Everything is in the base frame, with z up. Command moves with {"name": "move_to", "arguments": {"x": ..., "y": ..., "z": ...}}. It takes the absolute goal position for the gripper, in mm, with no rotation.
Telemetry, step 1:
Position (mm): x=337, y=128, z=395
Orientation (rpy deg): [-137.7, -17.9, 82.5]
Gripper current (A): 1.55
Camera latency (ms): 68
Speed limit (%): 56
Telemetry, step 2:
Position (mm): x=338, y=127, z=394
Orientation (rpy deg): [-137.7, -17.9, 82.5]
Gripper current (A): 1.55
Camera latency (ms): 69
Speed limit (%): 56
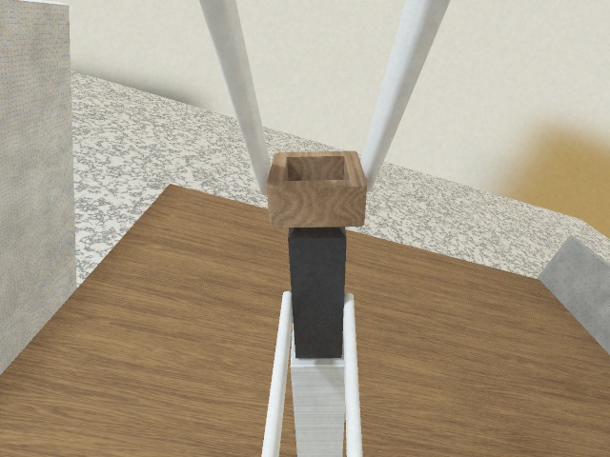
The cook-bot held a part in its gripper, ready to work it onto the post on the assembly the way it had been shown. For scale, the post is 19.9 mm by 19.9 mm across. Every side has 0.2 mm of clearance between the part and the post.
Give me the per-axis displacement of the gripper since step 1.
x=1, y=-1, z=-1
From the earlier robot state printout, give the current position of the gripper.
x=338, y=127, z=394
